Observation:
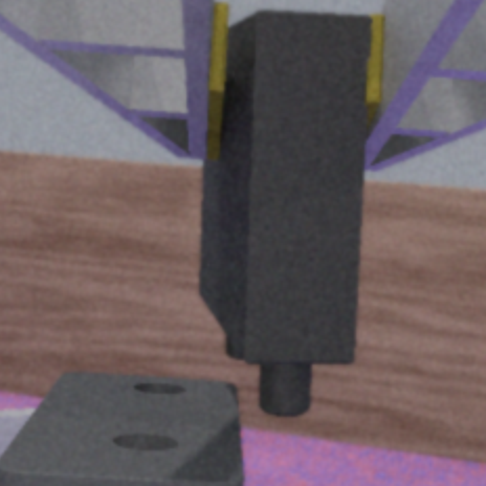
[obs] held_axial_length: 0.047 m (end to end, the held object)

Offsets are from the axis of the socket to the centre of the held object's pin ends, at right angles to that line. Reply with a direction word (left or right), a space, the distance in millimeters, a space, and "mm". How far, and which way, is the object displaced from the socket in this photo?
right 14 mm
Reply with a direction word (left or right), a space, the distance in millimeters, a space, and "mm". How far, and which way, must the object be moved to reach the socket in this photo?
left 14 mm
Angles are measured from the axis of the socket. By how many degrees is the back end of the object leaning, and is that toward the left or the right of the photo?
1.9°, toward the left.
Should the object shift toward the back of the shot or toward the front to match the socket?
Toward the front
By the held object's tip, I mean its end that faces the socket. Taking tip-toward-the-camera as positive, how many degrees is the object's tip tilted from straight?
-2.4 degrees
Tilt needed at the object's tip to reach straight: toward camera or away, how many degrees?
Toward, 2.4°
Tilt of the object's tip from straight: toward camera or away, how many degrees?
Away, 2.4°
